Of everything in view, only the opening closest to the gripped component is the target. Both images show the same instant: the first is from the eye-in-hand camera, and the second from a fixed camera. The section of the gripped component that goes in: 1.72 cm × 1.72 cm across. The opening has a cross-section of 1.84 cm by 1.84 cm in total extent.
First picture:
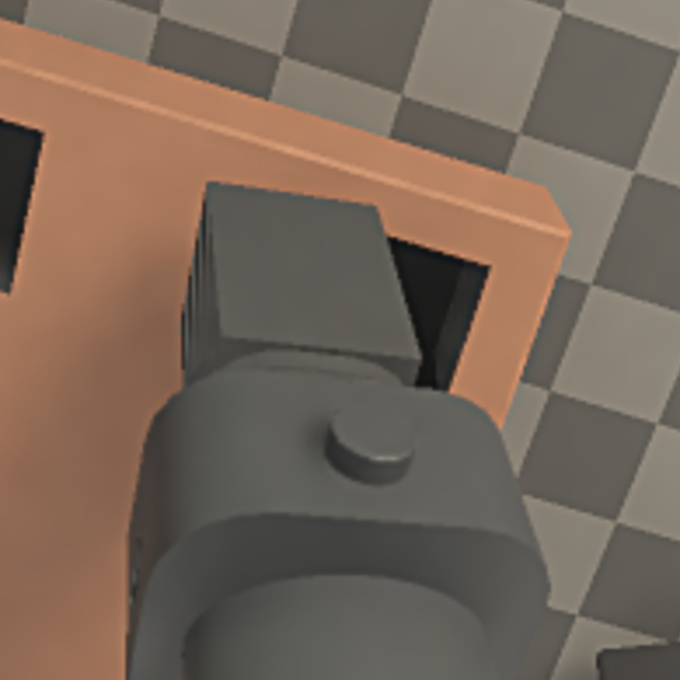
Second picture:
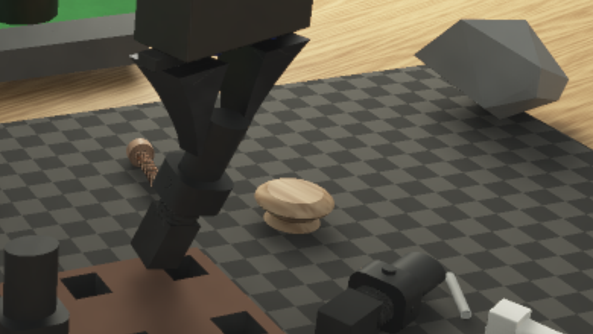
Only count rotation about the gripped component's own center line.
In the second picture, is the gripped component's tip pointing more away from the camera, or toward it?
away

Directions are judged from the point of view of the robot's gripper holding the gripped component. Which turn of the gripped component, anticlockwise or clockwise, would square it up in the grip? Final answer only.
anticlockwise

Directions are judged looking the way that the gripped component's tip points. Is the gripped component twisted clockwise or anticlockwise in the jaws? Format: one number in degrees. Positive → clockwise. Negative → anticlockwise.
13.9
